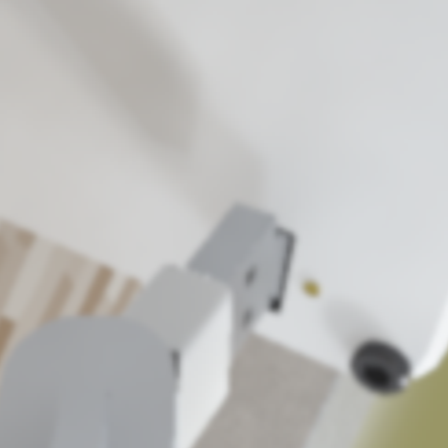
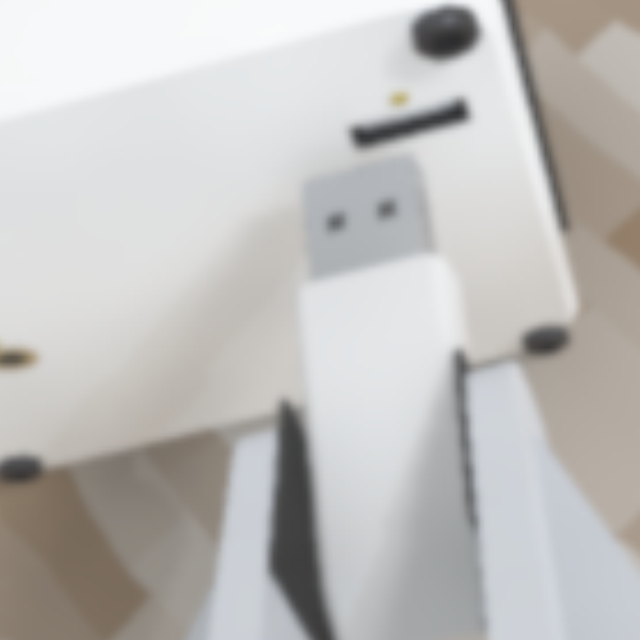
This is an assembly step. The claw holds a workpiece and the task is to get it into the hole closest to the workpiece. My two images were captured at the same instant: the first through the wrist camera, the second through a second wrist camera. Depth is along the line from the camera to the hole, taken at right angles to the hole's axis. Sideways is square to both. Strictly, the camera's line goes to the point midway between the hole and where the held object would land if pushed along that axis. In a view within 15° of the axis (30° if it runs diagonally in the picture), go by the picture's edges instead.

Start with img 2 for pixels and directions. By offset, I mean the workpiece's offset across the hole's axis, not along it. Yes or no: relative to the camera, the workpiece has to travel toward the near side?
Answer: Yes

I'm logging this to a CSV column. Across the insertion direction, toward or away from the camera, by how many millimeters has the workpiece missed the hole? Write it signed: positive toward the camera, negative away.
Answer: -0.7

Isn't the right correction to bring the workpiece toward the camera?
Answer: Yes

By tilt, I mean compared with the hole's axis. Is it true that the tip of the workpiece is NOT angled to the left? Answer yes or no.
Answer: yes

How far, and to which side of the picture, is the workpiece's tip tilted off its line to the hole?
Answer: 2.8° to the right

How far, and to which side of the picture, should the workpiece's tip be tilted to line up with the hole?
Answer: 2.8° to the left

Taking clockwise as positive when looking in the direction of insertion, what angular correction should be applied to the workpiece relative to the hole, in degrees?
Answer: 5.3°

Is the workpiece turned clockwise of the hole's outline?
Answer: No.

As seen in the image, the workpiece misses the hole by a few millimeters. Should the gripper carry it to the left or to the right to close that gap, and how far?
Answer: To the right, 5.8 mm

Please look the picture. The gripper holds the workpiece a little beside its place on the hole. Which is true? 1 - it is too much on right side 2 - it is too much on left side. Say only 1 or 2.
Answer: 2

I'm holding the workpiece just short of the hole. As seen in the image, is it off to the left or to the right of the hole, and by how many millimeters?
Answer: To the left, 5.8 mm
